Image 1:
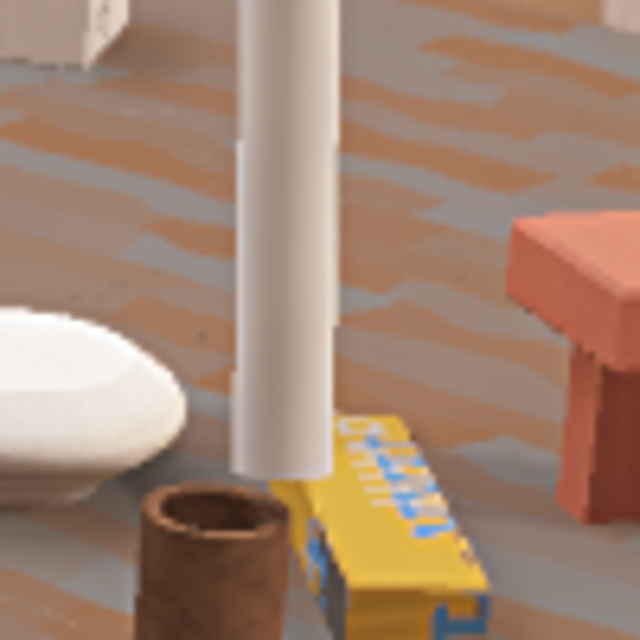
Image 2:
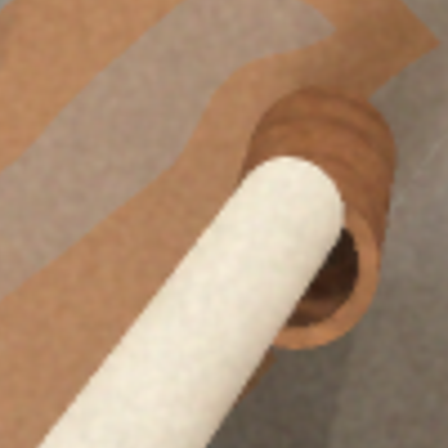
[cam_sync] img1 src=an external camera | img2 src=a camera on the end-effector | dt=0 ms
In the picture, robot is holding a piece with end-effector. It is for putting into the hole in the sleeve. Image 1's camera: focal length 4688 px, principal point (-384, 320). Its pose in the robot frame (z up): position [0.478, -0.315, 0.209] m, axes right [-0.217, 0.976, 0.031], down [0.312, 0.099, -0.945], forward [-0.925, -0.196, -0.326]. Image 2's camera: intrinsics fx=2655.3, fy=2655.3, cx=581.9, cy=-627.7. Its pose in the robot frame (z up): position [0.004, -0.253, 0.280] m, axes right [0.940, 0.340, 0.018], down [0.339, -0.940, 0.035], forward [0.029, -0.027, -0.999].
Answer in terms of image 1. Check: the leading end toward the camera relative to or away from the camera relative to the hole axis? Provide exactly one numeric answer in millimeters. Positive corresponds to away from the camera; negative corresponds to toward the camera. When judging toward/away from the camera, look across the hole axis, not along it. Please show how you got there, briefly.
Image 1: leading end at (282, 471), hole at (217, 510)
Image 2: leading end at (289, 211), hole at (296, 266)
Let g be the gap along the axis, d the offset away from image 1's camera, and s the offset to the right in image 1
s ≈ 6.5 mm
In image 1 it looks 4.6 mm out along the axis: 0.93 g + 0.36 d = 4.6
In image 2 it looks -1.8 mm across the axis (right is positive): -1.0 d + 0.05 s = -1.8
Solving: g = 4.1 mm, d = 2.1 mm
=> +2.1

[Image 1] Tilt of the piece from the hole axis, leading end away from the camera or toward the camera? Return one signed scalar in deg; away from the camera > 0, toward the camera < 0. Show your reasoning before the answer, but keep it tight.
If it were straight, the piece would be seen about 70° from end-on
It's seen about 78° from end-on
Its tail end leans 78 - 70 = 8° away from the camera, so its leading end points toward the camera
=> -8

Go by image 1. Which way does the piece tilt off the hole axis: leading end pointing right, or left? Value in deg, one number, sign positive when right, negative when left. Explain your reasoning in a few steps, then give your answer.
Leading end at (282, 471)
30 mm back along its center line: (287, 188)
If it were straight, that would be at (305, 199)
The difference has a component of 18.6 px left
At about 9.75 px/mm, that's 18.6 / 9.75 = 1.9 mm
Its tail end leans asin(1.9 / 30) = 4° that way, so its leading end points right
=> +4
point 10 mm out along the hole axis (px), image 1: (224, 420)
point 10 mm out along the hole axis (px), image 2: (286, 307)
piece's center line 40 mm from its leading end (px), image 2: (158, 398)
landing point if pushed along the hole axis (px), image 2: (293, 195)
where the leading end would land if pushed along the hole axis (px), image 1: (279, 508)

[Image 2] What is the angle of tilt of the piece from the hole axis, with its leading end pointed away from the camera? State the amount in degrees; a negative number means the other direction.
-3

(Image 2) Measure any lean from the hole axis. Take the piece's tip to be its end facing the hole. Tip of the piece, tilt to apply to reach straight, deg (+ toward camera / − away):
-3°
